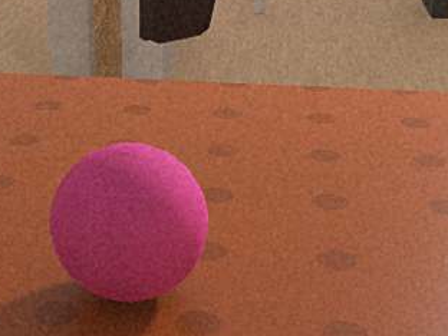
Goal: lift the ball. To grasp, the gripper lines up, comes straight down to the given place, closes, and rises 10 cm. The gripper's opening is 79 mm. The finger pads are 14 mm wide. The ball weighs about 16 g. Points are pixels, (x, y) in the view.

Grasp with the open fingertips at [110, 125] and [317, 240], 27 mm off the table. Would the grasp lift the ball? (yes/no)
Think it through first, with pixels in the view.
Way in: clear.
The fingers overlap it by 6 mm from their tips.
They only catch its edge, so the first finger pushes it aside.
Answer: no
